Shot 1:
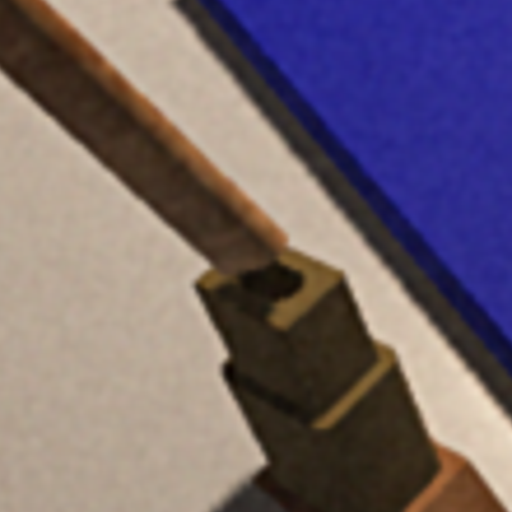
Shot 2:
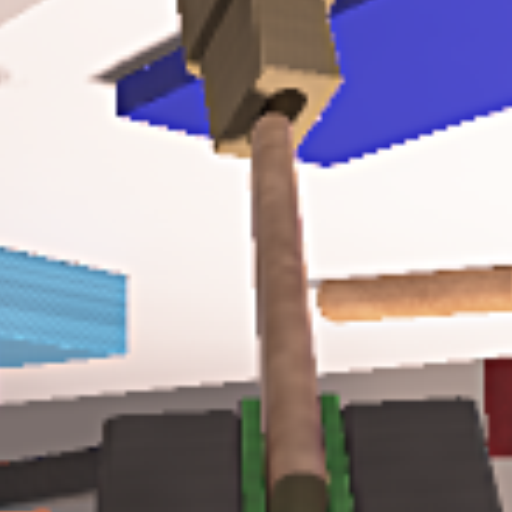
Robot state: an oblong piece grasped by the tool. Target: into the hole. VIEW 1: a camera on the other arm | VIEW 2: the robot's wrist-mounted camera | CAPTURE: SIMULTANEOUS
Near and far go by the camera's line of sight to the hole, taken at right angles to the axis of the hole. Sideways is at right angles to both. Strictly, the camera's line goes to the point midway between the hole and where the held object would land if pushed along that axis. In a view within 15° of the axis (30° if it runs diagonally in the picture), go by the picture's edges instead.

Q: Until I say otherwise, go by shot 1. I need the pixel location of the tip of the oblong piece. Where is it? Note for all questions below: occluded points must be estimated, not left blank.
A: (253, 255)

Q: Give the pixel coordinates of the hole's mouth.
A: (265, 276)

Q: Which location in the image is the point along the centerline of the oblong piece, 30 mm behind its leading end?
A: (70, 81)

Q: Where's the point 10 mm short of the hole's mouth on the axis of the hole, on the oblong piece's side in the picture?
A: (236, 215)

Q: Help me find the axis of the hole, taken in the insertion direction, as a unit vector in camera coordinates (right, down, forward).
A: [0.28, 0.78, 0.56]

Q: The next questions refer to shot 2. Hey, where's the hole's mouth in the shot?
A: (275, 119)

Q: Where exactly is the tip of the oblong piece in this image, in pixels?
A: (270, 155)

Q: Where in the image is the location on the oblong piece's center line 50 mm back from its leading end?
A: (291, 443)

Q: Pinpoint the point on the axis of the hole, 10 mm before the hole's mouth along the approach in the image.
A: (287, 183)

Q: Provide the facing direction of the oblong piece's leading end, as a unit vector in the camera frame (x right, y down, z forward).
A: [-0.05, -0.66, 0.75]

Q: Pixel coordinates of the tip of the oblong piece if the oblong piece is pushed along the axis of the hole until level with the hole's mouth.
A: (265, 124)

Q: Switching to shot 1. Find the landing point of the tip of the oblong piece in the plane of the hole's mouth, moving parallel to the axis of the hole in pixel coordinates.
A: (267, 284)

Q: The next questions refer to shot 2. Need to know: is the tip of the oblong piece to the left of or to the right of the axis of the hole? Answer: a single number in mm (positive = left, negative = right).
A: 1

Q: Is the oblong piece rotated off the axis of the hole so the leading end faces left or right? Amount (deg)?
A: right, 3°

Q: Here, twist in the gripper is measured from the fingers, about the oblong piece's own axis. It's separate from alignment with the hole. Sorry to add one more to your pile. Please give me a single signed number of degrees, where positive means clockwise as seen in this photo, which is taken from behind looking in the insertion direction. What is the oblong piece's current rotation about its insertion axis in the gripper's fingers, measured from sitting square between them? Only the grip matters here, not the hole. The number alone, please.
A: 6

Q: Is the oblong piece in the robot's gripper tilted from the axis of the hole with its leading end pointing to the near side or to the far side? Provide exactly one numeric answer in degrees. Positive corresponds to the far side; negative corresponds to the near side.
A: 21

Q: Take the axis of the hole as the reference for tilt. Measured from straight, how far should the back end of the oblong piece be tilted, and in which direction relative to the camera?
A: 21°, away from the camera

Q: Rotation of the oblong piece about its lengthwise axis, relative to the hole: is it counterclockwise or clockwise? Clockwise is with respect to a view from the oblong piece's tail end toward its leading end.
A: counterclockwise
